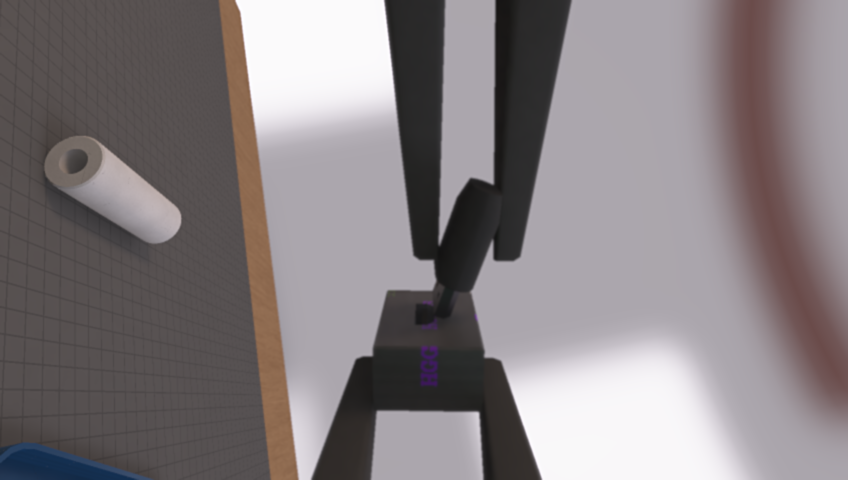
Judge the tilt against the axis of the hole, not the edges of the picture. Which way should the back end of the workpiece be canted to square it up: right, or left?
It should be canted left.

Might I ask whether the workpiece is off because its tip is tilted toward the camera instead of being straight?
No

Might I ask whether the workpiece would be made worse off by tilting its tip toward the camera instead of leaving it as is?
No

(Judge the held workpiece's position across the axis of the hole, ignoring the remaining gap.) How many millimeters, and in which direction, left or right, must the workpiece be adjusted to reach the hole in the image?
4.2 mm, left

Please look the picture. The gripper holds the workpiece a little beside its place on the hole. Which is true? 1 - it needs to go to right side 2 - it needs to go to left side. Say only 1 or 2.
2

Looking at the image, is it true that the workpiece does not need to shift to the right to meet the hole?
Yes
